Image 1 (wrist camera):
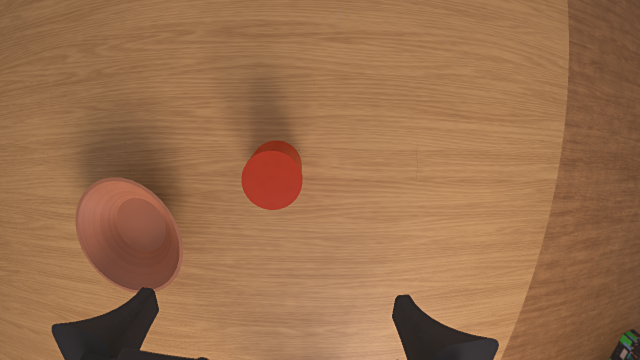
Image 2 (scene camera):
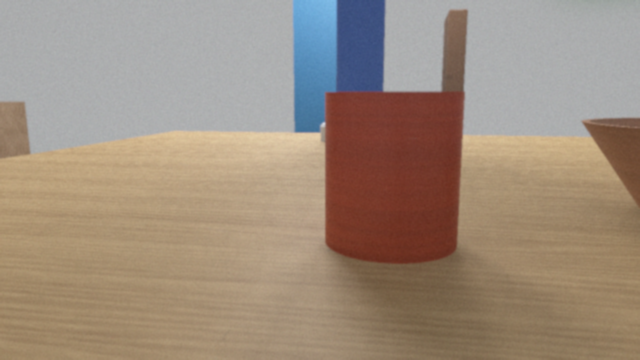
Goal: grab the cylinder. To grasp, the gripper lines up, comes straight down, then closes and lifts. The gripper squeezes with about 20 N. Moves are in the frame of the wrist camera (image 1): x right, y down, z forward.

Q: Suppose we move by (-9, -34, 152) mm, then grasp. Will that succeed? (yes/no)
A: no

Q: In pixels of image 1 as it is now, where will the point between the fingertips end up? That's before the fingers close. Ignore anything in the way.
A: (285, 206)

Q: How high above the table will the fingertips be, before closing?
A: 27 mm

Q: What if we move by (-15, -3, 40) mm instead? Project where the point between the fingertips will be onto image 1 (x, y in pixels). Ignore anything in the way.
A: (254, 276)
